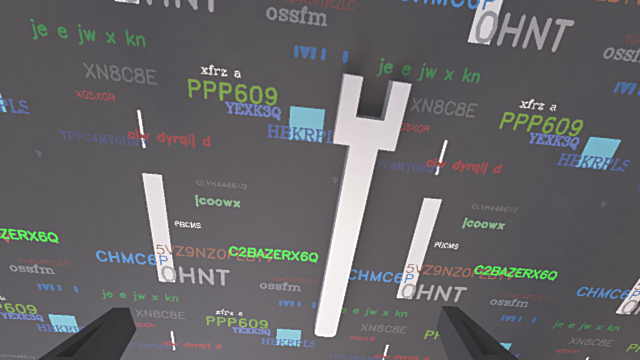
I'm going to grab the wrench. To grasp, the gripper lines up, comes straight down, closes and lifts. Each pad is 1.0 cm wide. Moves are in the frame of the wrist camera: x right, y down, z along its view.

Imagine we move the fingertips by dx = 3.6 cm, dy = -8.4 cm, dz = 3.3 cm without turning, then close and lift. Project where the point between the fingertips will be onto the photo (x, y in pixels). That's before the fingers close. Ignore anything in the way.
[375, 96]

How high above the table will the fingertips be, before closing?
0.6 cm

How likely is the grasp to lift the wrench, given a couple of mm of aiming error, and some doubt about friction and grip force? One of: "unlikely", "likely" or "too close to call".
too close to call

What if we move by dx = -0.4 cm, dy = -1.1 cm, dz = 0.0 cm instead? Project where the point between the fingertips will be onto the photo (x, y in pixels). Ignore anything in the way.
[275, 285]

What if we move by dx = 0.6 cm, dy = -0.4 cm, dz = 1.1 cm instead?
[305, 292]

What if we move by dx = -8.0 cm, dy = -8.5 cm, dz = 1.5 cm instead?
[86, 80]

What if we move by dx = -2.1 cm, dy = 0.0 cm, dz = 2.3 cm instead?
[243, 291]

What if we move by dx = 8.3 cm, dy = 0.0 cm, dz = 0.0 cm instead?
[534, 317]

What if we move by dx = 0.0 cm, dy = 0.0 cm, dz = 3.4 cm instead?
[295, 282]
